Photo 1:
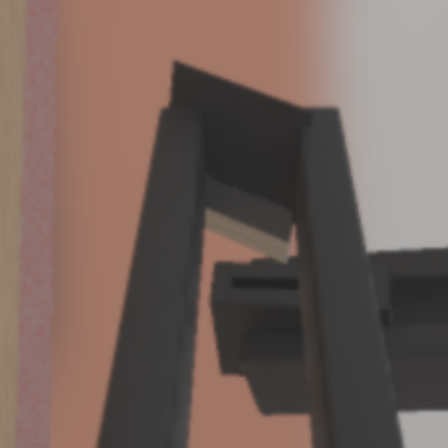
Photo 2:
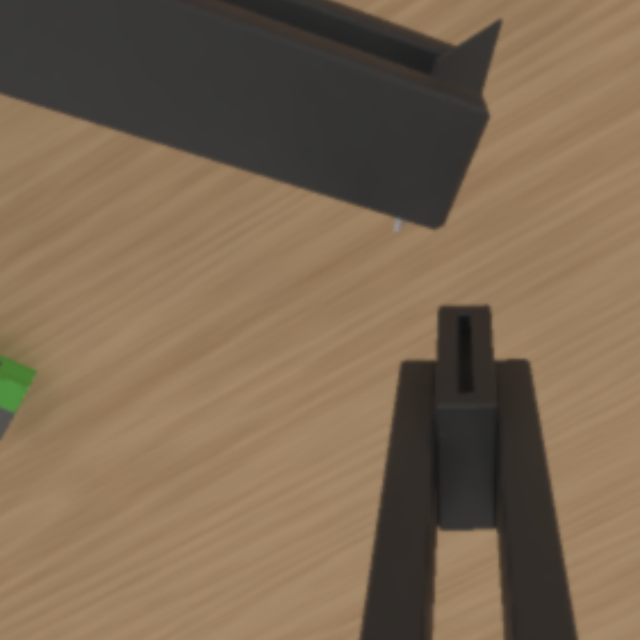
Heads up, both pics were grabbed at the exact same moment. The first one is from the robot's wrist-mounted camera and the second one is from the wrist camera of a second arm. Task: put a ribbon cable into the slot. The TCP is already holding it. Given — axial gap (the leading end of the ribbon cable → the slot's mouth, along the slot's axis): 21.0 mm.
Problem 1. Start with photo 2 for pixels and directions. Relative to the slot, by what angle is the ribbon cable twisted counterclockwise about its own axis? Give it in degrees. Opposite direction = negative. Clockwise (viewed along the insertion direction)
-24
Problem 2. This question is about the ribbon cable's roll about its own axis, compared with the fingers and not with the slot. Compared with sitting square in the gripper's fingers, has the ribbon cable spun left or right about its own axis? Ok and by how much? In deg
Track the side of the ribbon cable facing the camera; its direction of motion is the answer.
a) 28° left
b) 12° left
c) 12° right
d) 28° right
a
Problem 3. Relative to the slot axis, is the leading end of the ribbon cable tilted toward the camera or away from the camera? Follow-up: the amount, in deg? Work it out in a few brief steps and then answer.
If it were straight, the ribbon cable would be seen about 68° from end-on
It's seen about 59° from end-on
Its rear end leans 68 - 59 = 9° toward the camera, so its leading end points away from the camera
So: 9° away
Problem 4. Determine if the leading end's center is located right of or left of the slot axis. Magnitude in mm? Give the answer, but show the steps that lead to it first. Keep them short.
Leading end at (428, 201), slot at (465, 350)
Gap along the axis ≈ 21.0 mm
Pushed straight in, it lands at (432, 315)
Its miss has a component of 32.0 px left
Scale that way ≈ 6.03 px/mm
Offset = 32.0 / 6.03 = 5.3 mm
So: 5.3 mm left
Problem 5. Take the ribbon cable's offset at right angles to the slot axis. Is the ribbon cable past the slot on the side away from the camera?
Yes
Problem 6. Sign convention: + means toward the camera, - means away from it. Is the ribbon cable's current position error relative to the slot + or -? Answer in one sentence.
The error is -.
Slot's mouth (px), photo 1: (300, 283)
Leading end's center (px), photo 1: (221, 234)
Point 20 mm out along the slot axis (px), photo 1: (296, 212)
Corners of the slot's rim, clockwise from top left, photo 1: (232, 276), (370, 280), (370, 290), (230, 286)
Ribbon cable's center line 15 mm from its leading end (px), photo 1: (231, 156)
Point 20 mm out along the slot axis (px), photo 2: (463, 236)
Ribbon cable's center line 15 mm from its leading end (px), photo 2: (450, 118)
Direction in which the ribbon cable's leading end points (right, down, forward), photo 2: [-0.23, 0.76, 0.61]
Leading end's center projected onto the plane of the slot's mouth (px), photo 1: (231, 308)
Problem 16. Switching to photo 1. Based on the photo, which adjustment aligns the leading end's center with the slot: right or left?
Right
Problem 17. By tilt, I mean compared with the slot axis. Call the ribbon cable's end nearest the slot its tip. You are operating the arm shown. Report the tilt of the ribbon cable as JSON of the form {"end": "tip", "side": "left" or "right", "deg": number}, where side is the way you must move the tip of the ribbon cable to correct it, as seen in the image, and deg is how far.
{"end": "tip", "side": "right", "deg": 11}
